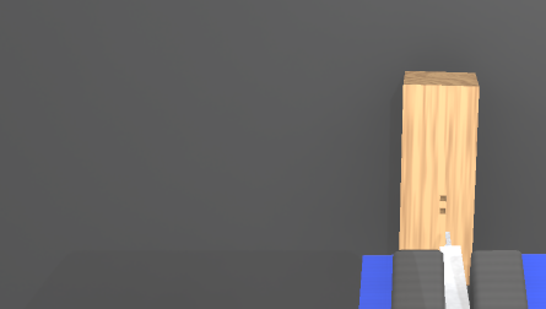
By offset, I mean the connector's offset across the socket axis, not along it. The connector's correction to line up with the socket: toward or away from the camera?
Toward
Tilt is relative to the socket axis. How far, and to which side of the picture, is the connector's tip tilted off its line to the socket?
2° to the left
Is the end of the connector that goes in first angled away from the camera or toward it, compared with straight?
toward
